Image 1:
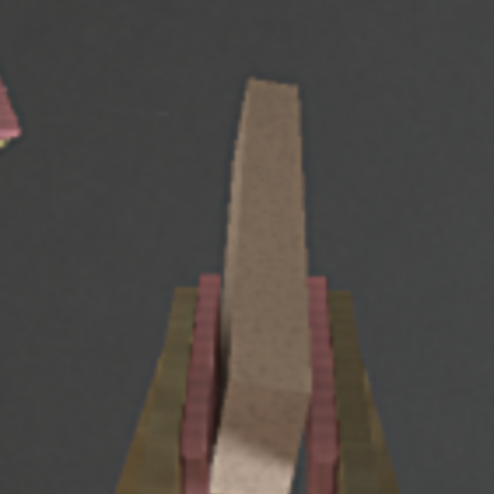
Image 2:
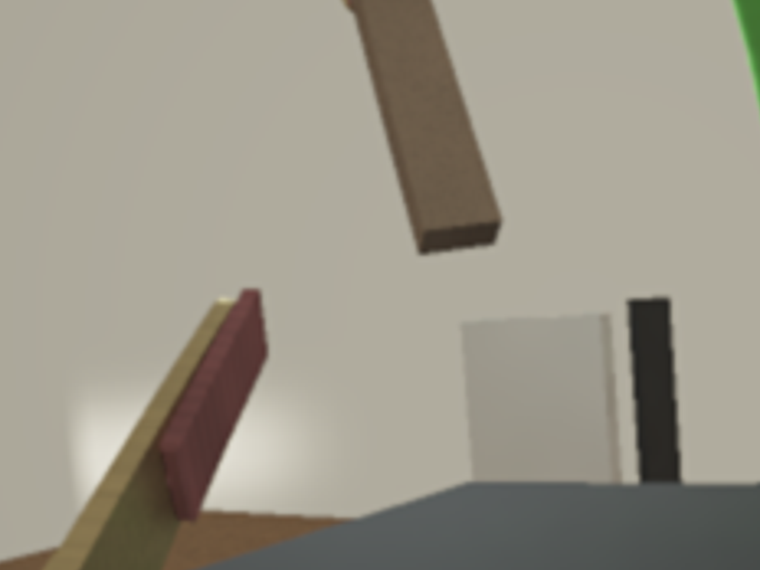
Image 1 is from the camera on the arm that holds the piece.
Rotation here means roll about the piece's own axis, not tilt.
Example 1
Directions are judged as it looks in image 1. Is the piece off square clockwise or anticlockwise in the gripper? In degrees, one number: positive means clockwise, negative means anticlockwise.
9

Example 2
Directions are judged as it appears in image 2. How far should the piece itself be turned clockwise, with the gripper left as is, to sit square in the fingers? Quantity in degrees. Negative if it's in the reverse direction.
9

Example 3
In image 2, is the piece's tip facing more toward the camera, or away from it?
toward

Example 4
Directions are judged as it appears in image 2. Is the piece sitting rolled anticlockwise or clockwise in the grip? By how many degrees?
9 degrees anticlockwise
